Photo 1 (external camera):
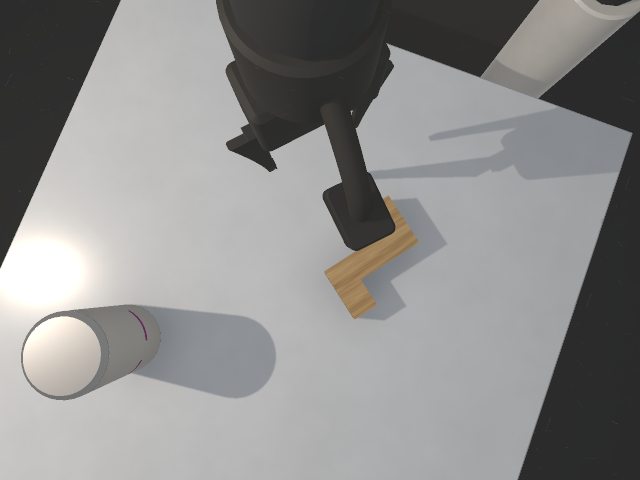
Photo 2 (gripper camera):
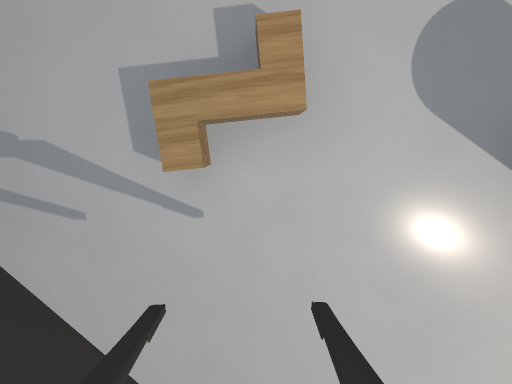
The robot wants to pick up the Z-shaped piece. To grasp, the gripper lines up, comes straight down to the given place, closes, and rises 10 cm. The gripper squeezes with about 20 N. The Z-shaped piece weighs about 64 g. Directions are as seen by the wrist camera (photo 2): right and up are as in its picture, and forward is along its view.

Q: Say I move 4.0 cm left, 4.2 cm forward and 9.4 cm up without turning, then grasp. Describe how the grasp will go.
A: It's held firmly, and lifts cleanly.

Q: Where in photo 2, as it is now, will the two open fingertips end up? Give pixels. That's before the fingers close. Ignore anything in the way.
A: (129, 137) and (238, 135)
